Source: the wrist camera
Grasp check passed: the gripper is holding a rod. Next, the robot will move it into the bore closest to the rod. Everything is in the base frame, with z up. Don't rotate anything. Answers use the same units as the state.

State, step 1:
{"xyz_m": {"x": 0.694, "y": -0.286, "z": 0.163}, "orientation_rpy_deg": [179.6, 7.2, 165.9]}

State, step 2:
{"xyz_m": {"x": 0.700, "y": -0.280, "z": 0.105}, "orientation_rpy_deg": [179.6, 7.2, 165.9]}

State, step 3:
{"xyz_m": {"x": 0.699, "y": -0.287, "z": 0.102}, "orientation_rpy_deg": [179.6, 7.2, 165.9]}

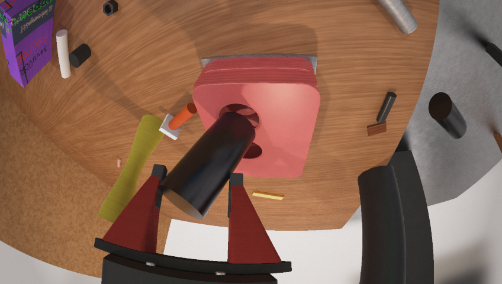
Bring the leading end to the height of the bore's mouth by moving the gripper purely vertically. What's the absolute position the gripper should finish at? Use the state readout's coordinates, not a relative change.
{"x": 0.699, "y": -0.287, "z": 0.095}
